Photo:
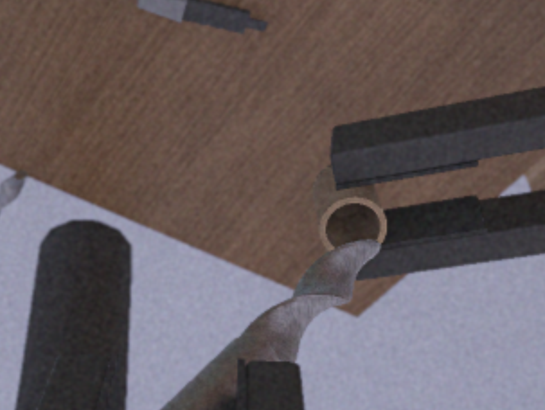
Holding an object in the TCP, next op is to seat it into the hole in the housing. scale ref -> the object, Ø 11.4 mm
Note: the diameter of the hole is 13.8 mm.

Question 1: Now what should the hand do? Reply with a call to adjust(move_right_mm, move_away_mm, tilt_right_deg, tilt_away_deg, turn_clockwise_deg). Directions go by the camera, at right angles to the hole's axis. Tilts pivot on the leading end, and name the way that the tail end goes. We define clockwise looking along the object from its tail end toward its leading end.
adjust(-0.1, 3.5, 26, 9, 0)
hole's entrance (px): x=353, y=228
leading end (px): x=359, y=252
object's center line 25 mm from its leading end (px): x=316, y=298
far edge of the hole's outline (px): x=359, y=252
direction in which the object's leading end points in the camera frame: [0.49, -0.39, 0.78]
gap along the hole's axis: 21.1 mm
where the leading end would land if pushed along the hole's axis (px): x=350, y=216
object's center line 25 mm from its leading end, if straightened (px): x=374, y=306
